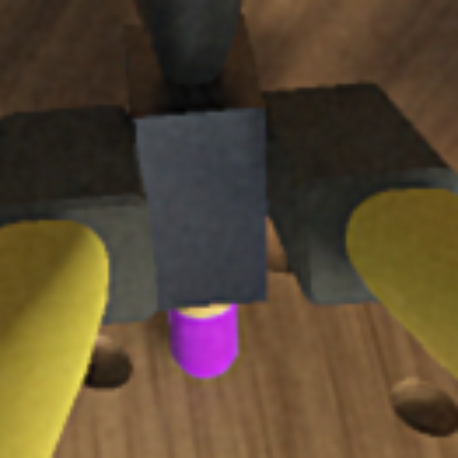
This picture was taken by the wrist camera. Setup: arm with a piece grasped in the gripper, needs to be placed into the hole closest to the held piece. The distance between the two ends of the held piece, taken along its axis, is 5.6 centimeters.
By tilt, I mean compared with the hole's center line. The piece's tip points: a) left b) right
b

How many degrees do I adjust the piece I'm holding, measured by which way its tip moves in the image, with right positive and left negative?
-16°

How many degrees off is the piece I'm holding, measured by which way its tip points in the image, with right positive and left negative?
16°

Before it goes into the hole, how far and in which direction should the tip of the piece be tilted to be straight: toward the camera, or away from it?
8° toward the camera

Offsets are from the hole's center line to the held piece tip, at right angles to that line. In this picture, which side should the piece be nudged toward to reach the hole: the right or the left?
It should be nudged toward the left.

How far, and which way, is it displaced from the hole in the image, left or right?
7 mm right

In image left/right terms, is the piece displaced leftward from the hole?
No

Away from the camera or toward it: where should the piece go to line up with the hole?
Toward it

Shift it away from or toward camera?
Toward
